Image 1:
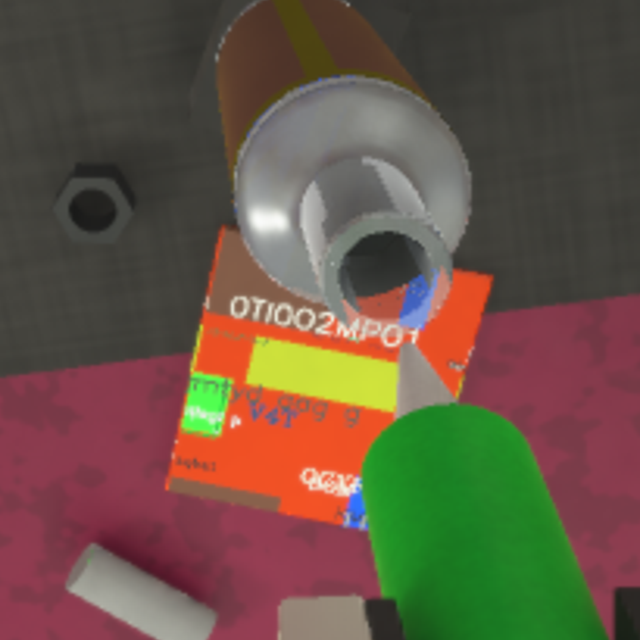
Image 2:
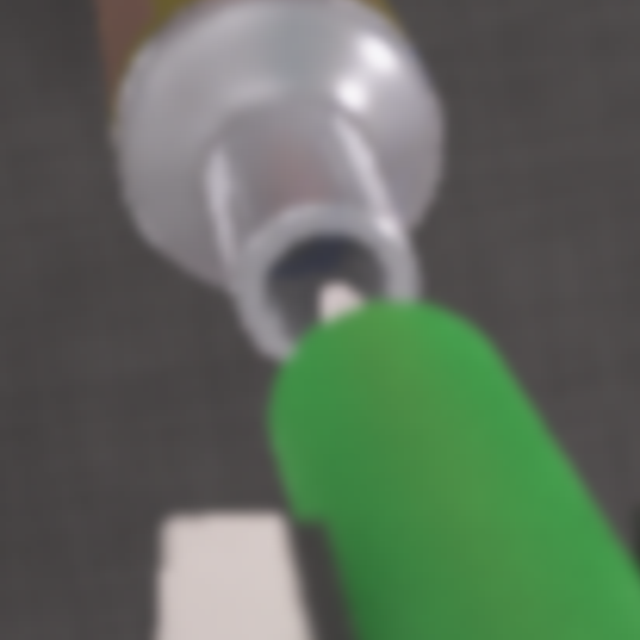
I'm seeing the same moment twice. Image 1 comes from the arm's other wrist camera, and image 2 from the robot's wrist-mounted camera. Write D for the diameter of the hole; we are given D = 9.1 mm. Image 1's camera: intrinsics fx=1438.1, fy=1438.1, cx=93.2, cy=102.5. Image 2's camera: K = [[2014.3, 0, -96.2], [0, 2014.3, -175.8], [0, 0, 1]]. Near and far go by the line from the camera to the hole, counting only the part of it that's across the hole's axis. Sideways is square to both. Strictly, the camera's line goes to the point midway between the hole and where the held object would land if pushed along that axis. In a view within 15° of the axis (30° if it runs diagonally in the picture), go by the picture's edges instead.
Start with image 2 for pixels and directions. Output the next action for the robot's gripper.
Swing the held dropper's back end 2° left and 7° away from the camera, pivoting on its leading end. Move the held dropper 4 mm away from the camera. Then push it straight in.
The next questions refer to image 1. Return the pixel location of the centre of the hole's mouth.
(385, 276)
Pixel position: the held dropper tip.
(408, 349)
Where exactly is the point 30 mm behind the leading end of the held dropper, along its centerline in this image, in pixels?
(472, 558)
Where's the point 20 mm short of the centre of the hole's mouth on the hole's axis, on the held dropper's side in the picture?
(420, 357)
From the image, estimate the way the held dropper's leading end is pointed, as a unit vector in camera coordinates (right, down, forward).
[0.05, -0.34, 0.94]
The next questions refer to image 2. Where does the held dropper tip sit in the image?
(335, 296)
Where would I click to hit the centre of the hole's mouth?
(327, 291)
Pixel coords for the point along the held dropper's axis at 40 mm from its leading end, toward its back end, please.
(471, 587)
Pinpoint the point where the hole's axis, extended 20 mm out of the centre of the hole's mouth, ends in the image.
(376, 438)
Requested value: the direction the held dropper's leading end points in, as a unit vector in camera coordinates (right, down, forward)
[0.06, -0.10, 0.99]
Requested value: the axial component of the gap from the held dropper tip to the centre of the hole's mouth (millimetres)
9 mm
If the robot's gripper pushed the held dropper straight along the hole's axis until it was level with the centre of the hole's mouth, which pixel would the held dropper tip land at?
(316, 240)
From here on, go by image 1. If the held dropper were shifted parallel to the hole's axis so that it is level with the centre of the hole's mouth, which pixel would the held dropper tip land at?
(393, 314)
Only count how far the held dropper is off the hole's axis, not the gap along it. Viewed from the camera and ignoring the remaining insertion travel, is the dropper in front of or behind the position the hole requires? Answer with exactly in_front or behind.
behind
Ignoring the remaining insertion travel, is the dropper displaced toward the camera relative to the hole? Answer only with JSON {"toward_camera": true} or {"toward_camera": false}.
{"toward_camera": false}
